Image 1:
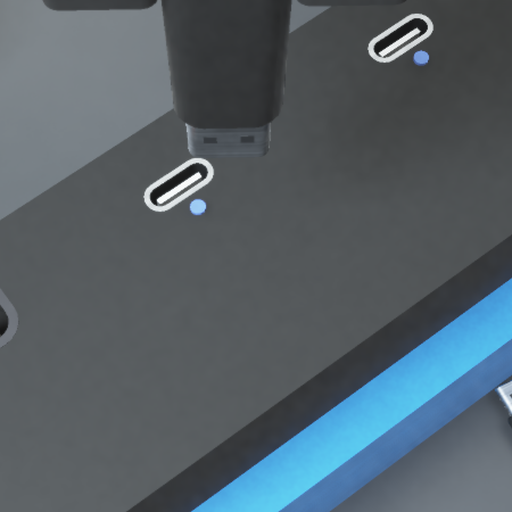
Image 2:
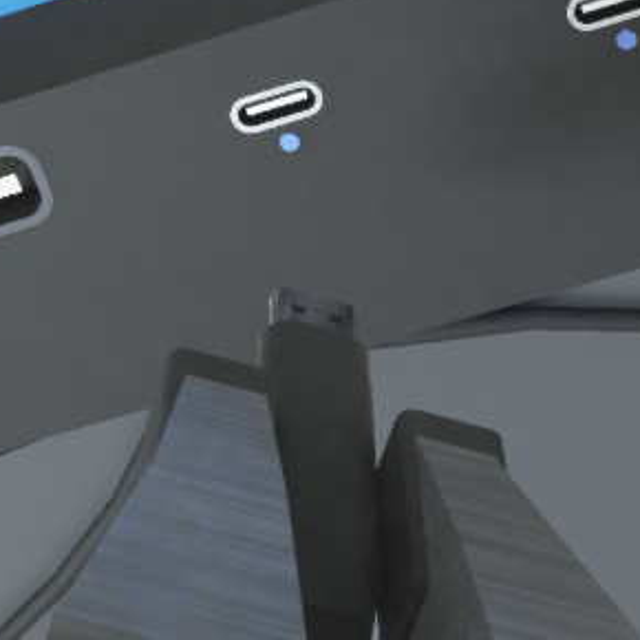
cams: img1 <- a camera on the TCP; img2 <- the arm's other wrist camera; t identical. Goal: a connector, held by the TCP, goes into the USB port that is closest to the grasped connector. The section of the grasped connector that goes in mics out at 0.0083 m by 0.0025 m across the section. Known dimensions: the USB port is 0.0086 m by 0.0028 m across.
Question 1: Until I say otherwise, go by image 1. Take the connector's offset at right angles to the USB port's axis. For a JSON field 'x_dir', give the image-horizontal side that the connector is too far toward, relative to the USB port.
right
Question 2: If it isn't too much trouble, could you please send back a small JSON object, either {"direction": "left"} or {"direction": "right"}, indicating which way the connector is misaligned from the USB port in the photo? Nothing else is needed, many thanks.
{"direction": "right"}
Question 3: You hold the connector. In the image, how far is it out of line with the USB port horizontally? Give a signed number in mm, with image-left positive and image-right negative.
-6 mm
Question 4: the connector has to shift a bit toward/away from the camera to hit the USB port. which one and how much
away, 9 mm
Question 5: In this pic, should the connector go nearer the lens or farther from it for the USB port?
Farther
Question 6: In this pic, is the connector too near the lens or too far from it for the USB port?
Too near
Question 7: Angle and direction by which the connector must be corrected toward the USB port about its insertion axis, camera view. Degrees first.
36° counterclockwise
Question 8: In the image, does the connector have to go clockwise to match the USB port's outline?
No.
